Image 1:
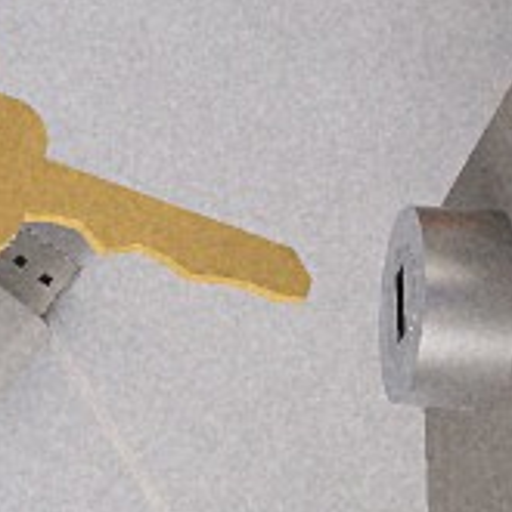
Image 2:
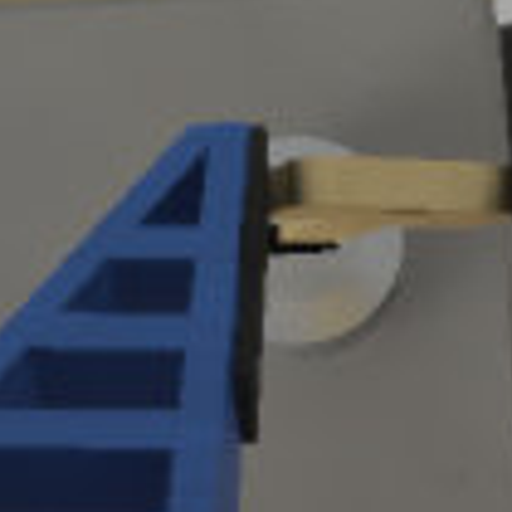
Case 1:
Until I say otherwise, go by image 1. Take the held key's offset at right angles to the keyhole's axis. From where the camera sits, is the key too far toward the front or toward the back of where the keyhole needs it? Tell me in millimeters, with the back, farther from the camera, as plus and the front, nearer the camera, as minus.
-1.3 mm
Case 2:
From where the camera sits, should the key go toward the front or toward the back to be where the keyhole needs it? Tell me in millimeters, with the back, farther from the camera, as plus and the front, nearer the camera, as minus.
+1.3 mm
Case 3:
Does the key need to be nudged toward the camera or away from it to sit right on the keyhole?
Away from it
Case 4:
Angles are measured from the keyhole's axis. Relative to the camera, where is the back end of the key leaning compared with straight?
Toward the camera
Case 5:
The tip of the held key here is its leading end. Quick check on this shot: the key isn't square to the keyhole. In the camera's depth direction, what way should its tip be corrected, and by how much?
Toward the camera, 4°
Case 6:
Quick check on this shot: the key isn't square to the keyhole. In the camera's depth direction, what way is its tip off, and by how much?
Away from the camera, 4°
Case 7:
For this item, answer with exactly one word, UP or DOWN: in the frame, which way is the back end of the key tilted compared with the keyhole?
UP
